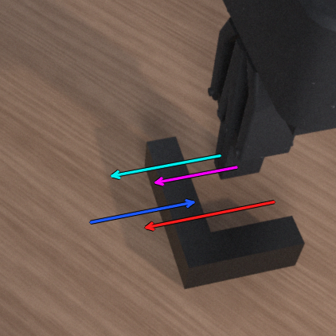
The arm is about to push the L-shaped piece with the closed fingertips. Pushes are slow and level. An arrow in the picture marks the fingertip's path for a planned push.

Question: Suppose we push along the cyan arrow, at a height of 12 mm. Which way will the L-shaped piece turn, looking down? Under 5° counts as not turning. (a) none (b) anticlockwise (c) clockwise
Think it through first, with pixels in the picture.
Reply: The push goes from [220, 155] to [112, 175].
In the picture, it goes mostly left.
The center of mass is at [205, 223].
The push's line passes above the center of mass.
Pushing left, above the center of mass, turns it counterclockwise.
Answer: b
